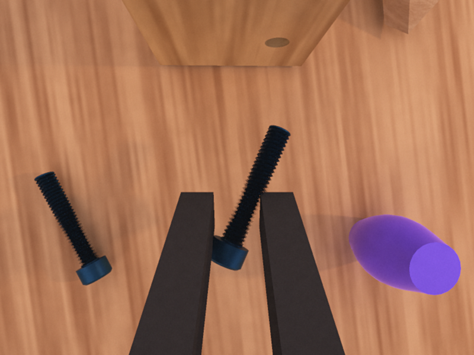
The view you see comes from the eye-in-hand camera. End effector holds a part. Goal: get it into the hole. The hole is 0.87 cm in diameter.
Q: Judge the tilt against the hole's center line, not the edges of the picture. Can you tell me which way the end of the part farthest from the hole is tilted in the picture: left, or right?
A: Left
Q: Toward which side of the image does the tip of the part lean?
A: Right
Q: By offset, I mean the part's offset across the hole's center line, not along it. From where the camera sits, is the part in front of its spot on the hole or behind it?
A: in front
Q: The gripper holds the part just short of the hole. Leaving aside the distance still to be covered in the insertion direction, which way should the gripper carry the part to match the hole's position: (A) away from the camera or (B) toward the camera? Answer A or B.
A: A
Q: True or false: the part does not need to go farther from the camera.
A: False
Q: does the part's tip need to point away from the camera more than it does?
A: no
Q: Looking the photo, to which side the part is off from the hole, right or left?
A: Right
